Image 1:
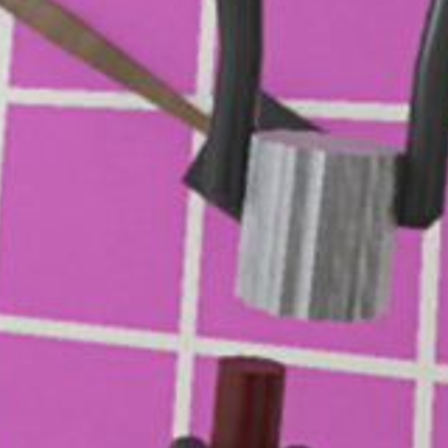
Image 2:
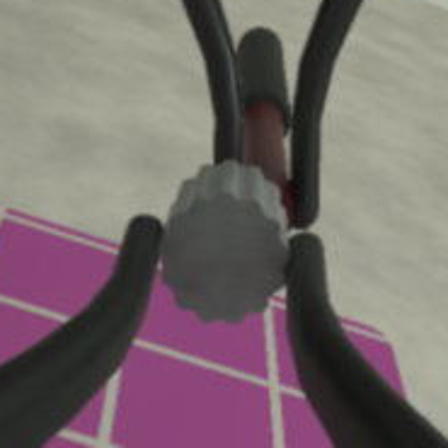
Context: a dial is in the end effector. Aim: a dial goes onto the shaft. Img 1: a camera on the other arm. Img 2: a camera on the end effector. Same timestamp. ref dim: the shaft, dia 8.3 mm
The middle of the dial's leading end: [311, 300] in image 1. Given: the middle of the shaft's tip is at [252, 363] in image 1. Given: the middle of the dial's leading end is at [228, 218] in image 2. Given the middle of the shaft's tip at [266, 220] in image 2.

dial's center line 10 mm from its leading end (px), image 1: [320, 213]
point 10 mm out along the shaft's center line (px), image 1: [260, 278]
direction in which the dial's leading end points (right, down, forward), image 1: [-0.11, 0.99, 0.05]
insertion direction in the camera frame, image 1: [-0.09, 1.00, -0.02]
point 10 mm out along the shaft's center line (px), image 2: [267, 245]
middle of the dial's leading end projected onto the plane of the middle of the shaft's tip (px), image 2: [229, 198]
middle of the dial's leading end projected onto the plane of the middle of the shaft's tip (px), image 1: [304, 376]
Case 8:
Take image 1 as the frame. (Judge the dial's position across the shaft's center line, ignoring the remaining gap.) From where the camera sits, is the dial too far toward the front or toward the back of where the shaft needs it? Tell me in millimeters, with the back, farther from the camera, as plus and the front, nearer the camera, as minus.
-3.3 mm
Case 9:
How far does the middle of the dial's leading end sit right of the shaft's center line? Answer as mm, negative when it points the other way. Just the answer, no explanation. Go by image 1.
6.1
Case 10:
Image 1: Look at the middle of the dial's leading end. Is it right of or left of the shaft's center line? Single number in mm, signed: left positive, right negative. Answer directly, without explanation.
-6.1
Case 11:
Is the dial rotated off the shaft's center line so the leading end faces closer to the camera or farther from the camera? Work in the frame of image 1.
farther
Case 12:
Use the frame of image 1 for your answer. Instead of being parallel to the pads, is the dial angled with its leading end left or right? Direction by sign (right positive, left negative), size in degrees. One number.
-0.1
